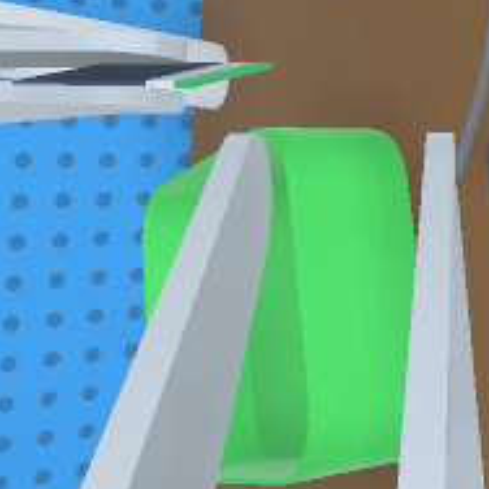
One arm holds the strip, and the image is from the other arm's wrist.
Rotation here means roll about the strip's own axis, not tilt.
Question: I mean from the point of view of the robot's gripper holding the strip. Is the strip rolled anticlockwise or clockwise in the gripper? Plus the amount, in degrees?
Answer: 16° clockwise

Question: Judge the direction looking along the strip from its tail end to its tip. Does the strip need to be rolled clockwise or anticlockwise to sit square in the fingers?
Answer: anticlockwise

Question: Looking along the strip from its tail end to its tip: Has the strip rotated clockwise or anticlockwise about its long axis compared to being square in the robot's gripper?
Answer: clockwise

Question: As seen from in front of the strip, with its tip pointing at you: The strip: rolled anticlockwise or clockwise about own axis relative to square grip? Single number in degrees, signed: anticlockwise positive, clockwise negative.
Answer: 16
